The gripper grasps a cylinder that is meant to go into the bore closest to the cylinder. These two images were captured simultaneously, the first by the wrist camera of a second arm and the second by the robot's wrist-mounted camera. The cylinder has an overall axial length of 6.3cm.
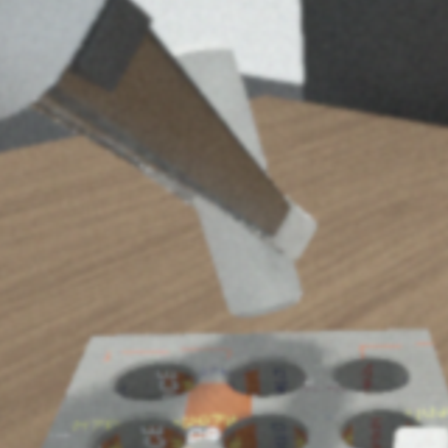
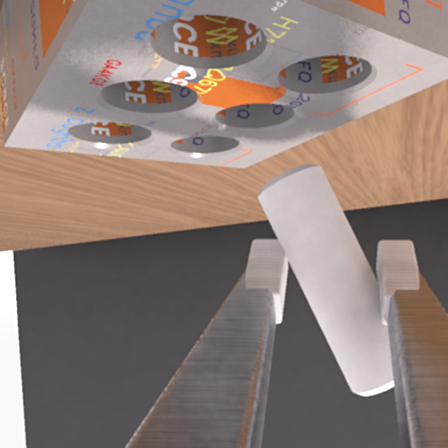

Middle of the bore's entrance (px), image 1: (267, 375)
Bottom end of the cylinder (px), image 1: (268, 309)
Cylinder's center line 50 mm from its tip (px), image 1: (208, 109)
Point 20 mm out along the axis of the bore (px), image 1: (261, 306)
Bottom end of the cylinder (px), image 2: (287, 177)
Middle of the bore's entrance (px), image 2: (255, 119)
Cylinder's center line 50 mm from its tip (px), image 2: (365, 338)
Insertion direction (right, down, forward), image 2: [-0.09, -1.00, 0.04]
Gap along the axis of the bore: 14.8 mm
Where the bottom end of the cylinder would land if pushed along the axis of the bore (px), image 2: (282, 125)
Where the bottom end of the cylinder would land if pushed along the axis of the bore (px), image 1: (272, 358)

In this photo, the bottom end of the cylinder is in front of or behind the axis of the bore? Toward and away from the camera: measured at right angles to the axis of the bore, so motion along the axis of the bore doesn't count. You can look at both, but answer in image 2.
Behind

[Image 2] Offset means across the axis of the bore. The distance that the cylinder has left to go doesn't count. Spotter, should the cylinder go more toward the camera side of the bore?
Yes

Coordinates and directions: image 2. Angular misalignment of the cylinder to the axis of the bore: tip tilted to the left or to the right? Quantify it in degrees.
Left, 21°

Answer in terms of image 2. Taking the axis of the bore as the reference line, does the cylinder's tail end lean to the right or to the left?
Right

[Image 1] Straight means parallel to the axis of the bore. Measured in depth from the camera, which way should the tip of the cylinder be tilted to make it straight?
Away from the camera

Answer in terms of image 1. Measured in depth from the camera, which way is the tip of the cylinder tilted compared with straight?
Toward the camera
